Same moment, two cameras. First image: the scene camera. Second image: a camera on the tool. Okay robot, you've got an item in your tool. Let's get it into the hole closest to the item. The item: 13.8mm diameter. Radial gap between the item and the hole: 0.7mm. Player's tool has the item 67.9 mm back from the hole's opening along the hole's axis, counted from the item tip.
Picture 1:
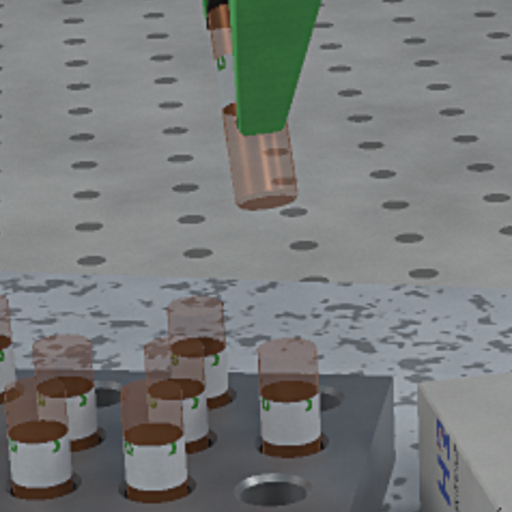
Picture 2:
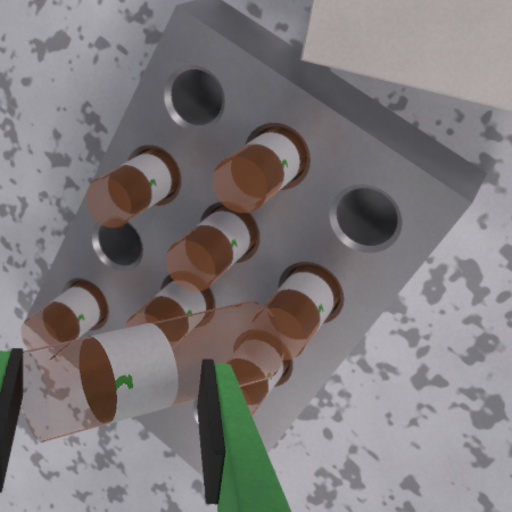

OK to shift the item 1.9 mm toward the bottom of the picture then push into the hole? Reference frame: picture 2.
No. Tilt the item's back end 31.5 degrees to the right and 3.4 degrees toward the bottom of the picture, pivoting on its leading end. Then make that move, and guide it straight in.

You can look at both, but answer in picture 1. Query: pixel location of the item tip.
(267, 202)

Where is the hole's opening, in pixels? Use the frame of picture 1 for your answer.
(273, 489)

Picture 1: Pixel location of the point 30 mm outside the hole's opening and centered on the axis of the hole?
(267, 366)

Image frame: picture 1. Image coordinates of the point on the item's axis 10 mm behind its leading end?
(260, 158)

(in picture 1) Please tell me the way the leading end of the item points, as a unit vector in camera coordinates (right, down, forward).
[0.14, 0.98, -0.12]

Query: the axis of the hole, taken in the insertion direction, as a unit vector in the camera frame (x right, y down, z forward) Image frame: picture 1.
[0.04, 0.91, 0.41]

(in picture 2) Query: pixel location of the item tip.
(261, 338)

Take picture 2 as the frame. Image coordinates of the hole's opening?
(365, 219)

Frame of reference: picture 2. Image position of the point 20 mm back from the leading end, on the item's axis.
(164, 363)

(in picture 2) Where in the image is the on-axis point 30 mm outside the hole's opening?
(327, 265)

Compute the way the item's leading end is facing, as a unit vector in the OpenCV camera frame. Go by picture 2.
[0.88, -0.10, 0.47]

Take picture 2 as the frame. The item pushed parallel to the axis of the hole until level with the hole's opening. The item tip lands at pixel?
(365, 211)

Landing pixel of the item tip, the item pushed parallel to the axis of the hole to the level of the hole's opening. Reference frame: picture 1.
(281, 488)

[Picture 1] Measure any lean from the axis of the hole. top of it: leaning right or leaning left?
left

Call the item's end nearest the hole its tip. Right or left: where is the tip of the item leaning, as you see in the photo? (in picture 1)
right
